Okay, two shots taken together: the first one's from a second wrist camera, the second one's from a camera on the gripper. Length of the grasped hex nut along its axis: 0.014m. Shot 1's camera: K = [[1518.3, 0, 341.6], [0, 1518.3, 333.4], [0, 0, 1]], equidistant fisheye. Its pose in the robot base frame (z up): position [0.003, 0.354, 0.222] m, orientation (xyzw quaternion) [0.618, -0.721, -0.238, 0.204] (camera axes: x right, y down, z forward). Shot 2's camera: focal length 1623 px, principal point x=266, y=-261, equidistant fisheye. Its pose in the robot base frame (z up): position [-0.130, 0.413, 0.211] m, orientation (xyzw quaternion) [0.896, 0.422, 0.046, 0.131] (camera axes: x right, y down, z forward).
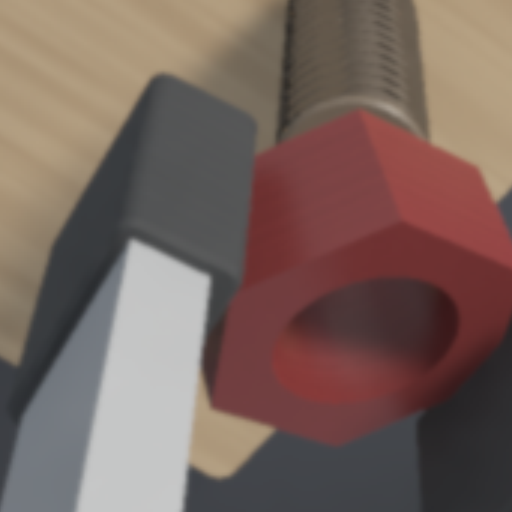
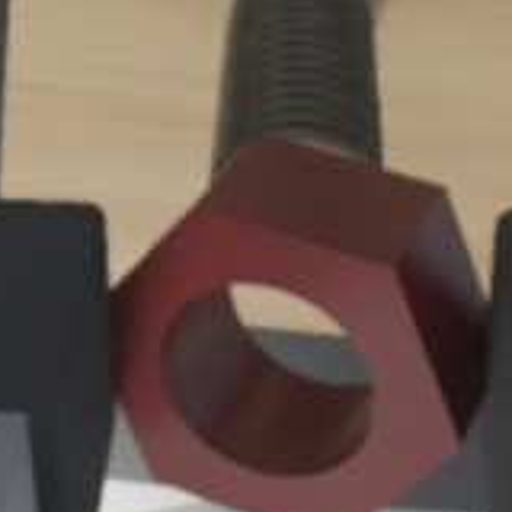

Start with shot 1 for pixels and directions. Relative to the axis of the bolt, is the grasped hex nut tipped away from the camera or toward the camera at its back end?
Away
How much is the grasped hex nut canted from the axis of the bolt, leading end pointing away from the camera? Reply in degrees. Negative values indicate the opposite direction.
-15
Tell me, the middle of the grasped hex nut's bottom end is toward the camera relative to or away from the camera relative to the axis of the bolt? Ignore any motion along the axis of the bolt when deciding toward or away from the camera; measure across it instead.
Toward
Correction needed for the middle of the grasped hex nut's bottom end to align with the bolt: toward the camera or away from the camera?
Away
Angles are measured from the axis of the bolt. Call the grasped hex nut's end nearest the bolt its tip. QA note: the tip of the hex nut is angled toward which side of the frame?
Left
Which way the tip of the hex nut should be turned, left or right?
It should be turned to the right.
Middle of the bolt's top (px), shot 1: x=353, y=168
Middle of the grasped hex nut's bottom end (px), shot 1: x=328, y=229
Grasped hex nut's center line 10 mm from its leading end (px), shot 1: x=356, y=311
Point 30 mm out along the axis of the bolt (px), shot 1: x=355, y=353
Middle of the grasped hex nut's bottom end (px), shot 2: x=327, y=296
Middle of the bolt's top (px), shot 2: x=296, y=211
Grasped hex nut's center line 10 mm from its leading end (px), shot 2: x=282, y=359
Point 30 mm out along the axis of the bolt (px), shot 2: x=292, y=436
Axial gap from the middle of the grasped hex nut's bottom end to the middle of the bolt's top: 13 mm
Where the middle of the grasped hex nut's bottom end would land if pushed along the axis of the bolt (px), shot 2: x=327, y=209
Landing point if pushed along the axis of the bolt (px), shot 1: x=329, y=158
